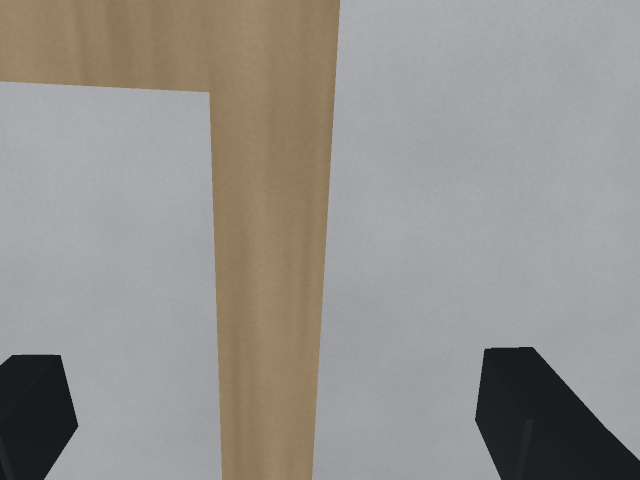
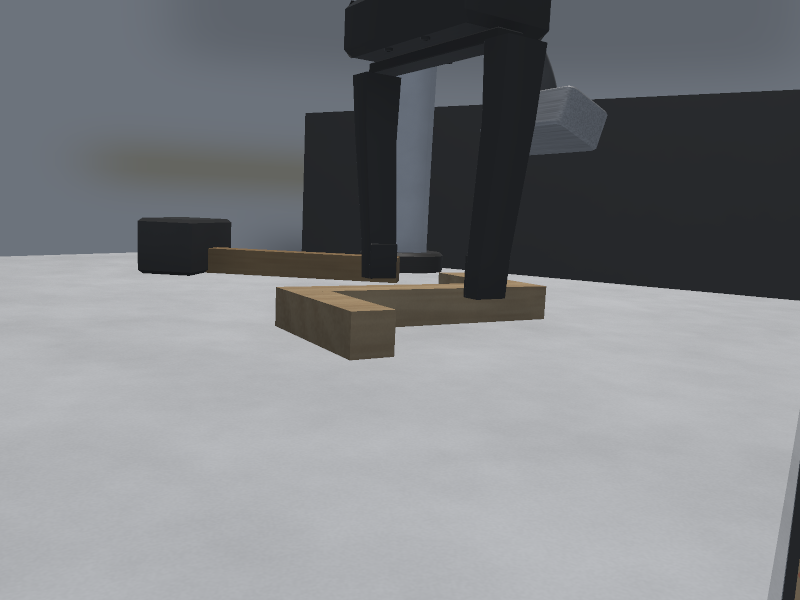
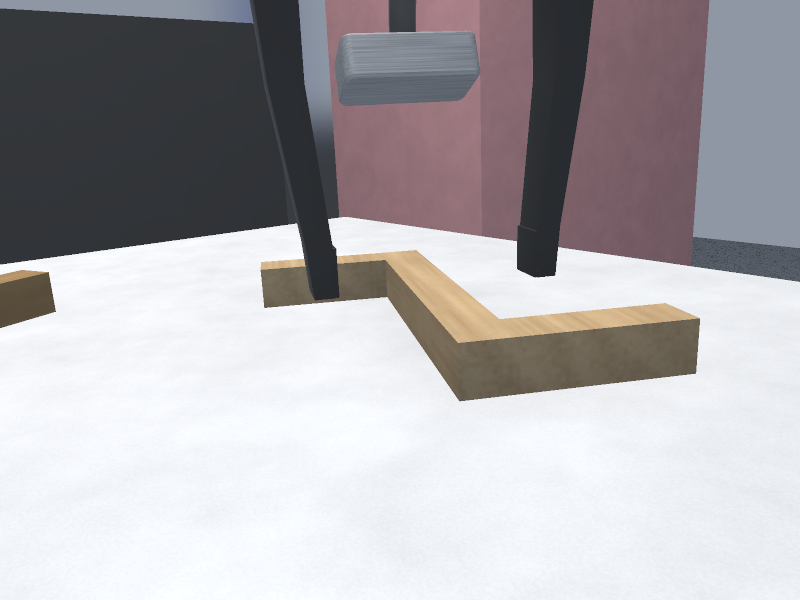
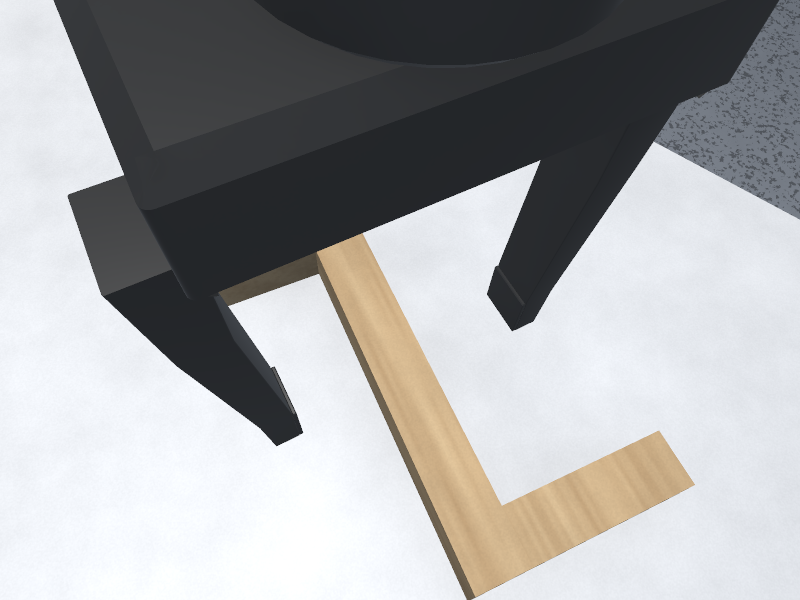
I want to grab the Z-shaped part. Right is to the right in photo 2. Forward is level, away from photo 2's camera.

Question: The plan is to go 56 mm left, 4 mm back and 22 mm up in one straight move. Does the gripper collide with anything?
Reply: No
